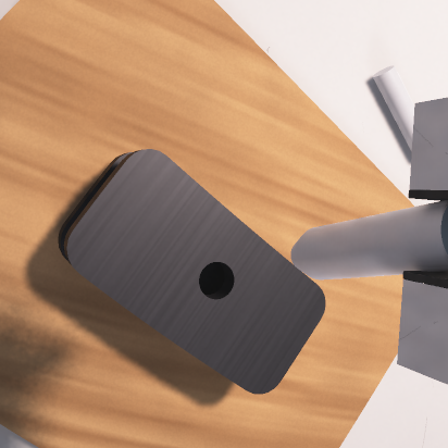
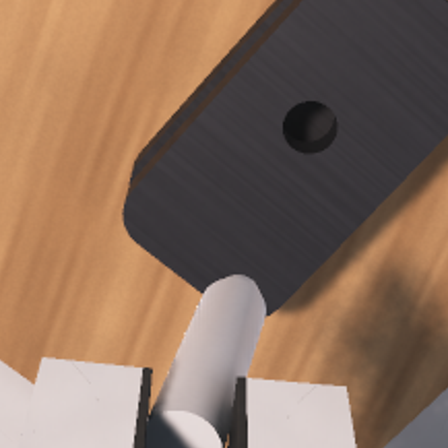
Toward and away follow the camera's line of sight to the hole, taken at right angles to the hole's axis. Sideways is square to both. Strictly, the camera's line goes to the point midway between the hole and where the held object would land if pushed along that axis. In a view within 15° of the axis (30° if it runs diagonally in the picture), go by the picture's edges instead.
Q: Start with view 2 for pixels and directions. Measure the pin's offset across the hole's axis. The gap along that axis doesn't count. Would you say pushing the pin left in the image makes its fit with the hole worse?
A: Yes
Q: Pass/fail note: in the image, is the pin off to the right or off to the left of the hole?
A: Off to the left
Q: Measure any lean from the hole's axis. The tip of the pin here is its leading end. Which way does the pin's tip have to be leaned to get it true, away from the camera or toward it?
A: Toward
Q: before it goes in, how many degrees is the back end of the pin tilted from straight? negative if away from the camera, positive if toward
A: +2°
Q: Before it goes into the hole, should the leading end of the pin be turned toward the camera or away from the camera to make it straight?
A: toward
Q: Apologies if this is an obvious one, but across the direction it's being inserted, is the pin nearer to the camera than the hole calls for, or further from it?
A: further
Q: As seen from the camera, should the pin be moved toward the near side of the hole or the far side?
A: near
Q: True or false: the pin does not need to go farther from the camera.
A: True
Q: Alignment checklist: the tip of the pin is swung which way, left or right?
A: right
